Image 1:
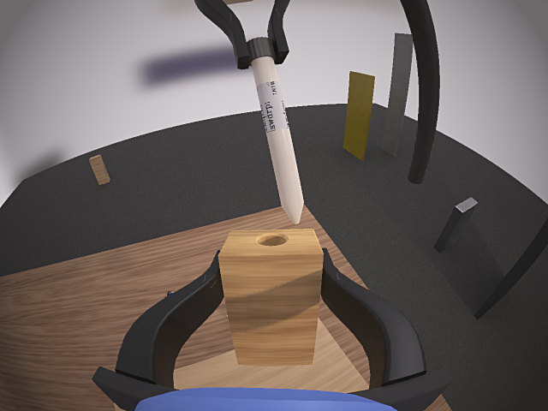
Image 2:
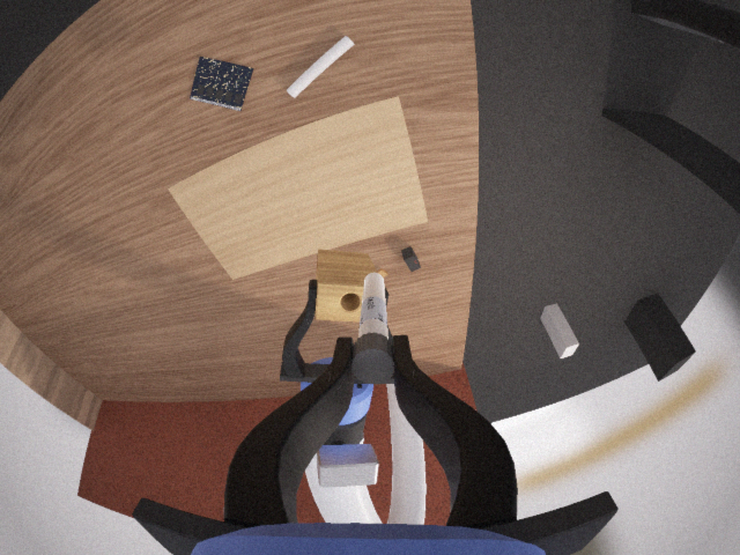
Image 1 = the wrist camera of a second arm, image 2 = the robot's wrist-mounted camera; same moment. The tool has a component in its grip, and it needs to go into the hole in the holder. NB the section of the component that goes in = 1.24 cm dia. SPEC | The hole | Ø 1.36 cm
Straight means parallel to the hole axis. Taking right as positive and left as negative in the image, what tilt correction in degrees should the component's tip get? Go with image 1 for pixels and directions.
-10°
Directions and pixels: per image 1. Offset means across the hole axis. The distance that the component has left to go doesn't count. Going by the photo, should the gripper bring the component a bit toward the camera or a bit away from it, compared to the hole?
A bit toward the camera, 20.7 mm.
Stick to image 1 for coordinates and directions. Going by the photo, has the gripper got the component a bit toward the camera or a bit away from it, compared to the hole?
A bit away from the camera, 20.7 mm.
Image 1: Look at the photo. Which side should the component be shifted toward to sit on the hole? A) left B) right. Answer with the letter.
A
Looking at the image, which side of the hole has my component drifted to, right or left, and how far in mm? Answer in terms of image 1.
Right, 12.8 mm
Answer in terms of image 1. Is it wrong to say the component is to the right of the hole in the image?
No
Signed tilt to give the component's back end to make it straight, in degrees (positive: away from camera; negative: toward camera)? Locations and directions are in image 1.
-2°
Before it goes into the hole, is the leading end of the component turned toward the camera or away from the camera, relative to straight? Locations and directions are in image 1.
toward
